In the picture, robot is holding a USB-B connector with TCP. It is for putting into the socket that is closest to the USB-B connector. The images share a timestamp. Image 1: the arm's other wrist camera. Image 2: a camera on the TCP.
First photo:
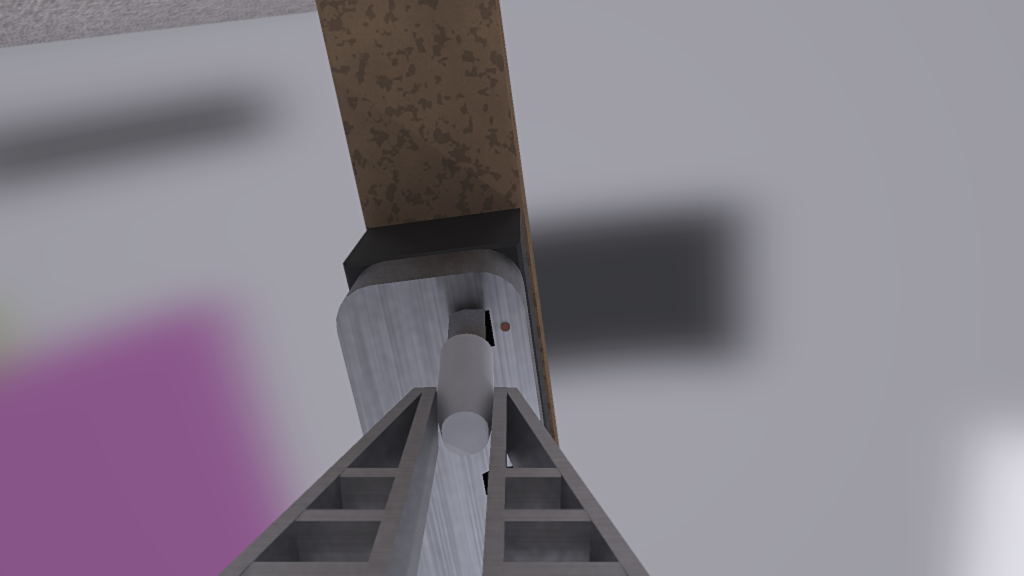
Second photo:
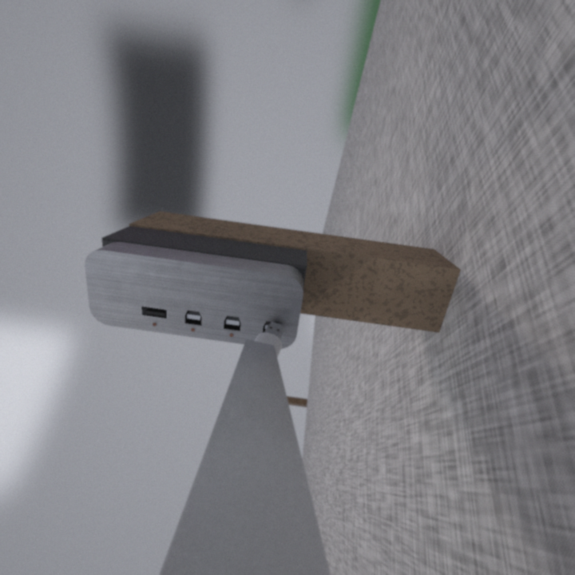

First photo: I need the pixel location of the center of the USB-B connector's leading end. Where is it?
(467, 325)

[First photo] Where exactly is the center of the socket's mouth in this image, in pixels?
(474, 330)

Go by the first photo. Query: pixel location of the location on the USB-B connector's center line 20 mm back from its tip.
(466, 384)

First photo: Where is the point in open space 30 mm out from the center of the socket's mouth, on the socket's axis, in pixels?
(463, 404)

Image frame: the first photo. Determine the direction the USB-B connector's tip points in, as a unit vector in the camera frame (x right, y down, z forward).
[-0.04, -0.49, 0.87]

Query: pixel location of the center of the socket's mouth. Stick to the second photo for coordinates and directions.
(271, 328)

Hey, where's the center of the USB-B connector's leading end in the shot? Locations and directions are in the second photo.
(275, 329)

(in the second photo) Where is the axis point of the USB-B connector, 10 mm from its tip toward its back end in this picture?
(270, 340)

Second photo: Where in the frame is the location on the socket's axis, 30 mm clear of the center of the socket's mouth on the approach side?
(264, 364)

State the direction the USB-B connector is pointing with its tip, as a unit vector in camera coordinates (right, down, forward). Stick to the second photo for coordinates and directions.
[0.21, -0.38, 0.90]

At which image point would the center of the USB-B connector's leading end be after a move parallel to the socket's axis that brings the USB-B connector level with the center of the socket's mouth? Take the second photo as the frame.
(275, 327)

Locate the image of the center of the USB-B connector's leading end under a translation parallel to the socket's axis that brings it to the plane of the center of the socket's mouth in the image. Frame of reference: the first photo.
(468, 322)

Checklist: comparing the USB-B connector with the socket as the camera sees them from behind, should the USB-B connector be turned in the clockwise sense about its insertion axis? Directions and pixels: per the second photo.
No

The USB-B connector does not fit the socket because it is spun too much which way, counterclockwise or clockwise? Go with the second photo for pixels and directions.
clockwise

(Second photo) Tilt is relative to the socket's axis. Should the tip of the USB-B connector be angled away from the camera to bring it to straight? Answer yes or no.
yes

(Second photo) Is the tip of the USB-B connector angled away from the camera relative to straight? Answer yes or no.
no

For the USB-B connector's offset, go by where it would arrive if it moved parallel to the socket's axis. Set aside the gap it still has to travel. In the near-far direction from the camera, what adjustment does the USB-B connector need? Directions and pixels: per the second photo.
Move it farther from the camera.

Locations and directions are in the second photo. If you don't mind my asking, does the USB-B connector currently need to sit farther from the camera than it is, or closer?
farther

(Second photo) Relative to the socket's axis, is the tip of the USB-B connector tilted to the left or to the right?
Right
